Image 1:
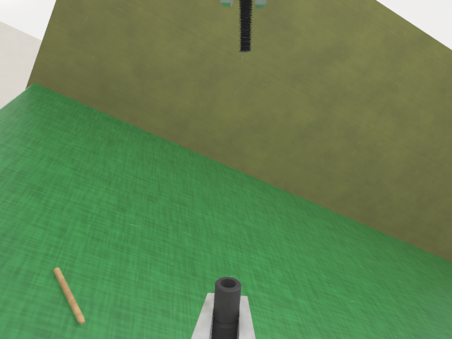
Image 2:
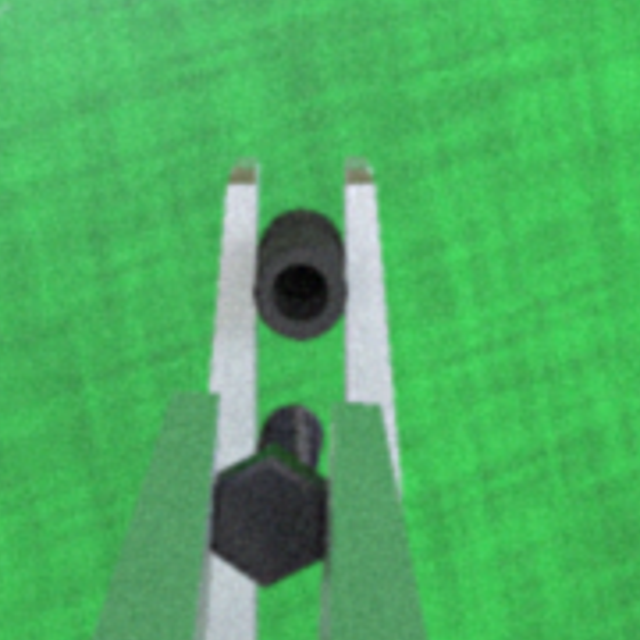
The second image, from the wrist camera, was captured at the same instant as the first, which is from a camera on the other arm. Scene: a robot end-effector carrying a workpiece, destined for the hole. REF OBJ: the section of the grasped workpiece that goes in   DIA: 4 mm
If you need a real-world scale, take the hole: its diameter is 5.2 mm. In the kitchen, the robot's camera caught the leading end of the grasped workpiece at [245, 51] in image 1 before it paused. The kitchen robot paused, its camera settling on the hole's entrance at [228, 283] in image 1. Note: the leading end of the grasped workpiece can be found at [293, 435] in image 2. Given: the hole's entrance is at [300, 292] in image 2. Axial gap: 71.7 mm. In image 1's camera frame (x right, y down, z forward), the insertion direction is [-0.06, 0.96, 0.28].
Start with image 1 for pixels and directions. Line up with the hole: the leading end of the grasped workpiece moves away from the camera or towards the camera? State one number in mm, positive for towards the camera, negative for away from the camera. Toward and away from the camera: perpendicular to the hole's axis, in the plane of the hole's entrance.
+4.0
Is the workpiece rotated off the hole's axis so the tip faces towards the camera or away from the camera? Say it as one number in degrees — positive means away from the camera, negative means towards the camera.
+2
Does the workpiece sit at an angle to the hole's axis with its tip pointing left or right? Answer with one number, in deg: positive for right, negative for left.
+4
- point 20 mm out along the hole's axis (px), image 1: [232, 226]
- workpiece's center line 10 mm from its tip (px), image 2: [279, 481]
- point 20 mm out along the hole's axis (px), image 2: [299, 336]
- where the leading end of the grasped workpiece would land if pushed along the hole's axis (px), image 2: [298, 247]
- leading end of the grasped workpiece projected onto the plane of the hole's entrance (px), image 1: [228, 276]
